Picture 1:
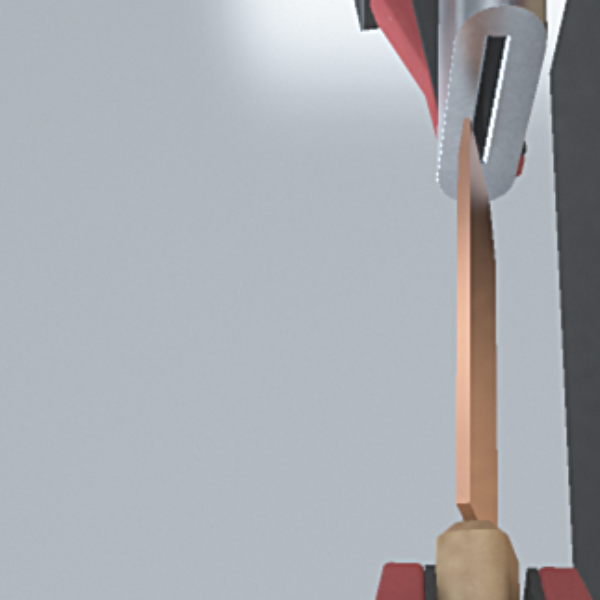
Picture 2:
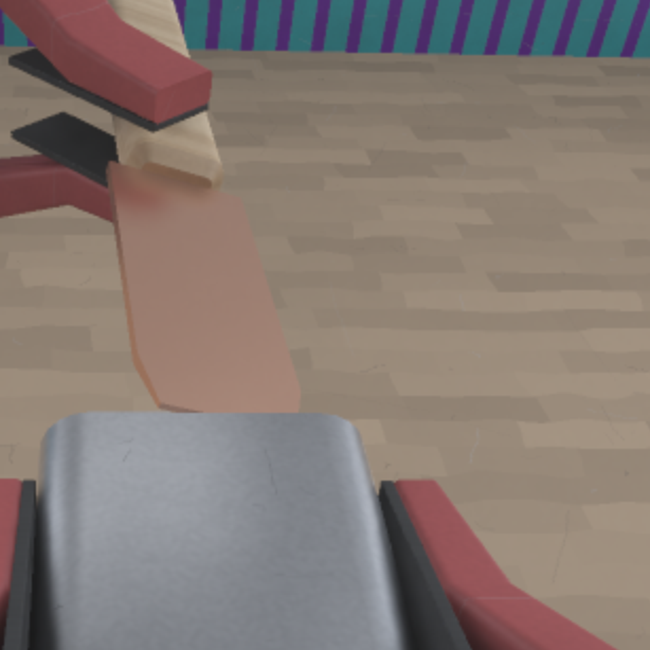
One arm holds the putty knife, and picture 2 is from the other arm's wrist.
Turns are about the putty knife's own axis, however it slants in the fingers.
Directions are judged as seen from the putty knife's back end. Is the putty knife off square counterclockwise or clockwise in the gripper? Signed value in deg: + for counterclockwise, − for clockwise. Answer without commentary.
16
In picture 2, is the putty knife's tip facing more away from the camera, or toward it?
Toward
